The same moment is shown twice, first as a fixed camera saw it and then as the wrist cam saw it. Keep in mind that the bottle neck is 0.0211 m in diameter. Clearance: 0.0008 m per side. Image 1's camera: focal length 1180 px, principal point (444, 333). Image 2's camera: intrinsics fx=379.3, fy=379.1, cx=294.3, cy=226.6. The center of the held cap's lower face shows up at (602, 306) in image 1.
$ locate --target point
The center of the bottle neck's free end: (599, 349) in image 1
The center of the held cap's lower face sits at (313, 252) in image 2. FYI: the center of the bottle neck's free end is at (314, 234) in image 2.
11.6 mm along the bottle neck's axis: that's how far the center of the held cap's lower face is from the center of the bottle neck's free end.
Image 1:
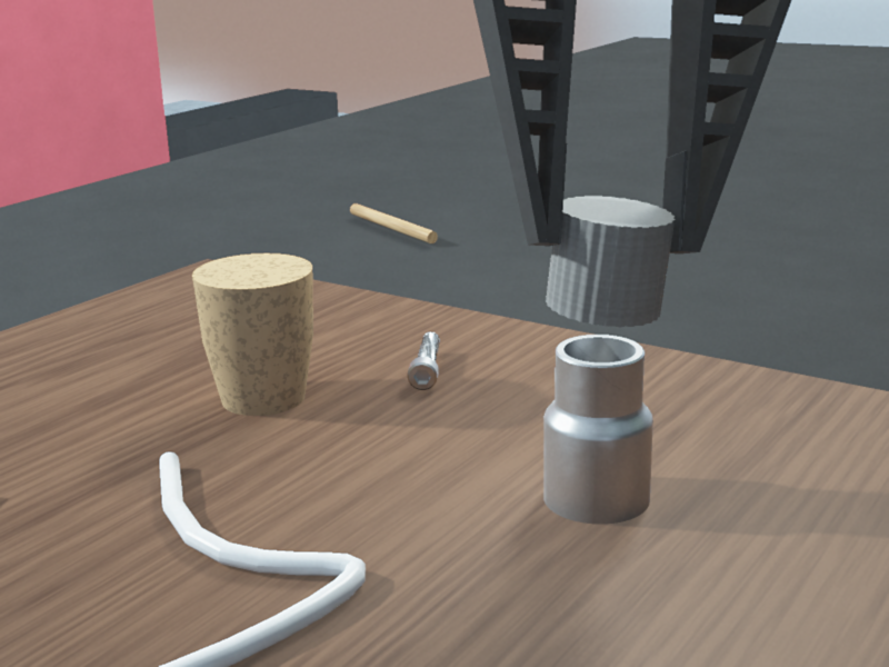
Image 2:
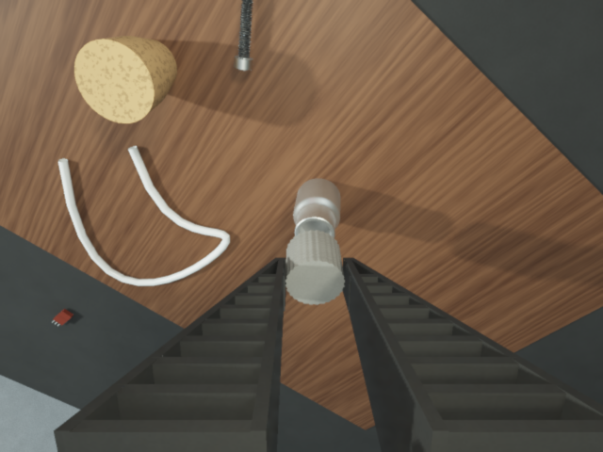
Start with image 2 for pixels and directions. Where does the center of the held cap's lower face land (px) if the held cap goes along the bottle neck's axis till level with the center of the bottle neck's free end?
(314, 238)
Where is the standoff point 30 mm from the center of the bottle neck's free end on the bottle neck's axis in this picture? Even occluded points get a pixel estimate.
(310, 271)
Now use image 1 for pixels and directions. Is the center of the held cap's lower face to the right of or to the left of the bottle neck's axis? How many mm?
0 mm
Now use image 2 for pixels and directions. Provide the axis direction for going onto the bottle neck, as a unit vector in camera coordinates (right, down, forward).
[0.10, -0.55, 0.83]
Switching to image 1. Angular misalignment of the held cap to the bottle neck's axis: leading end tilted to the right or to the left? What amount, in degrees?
6.0 deg left
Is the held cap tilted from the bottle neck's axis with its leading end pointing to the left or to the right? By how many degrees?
6.0 deg left
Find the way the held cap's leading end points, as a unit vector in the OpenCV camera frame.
[-0.08, 0.93, 0.35]
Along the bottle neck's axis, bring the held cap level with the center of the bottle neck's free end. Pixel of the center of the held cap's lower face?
(601, 353)
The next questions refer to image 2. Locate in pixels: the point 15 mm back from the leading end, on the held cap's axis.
(314, 271)
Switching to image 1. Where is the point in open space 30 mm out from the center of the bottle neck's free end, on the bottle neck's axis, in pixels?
(602, 227)
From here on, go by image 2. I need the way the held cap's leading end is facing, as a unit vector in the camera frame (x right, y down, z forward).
[0.00, -0.56, 0.83]
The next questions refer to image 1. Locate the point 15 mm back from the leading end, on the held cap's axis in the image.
(611, 245)
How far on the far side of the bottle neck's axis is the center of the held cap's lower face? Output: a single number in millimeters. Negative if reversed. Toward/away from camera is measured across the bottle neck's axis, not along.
-2
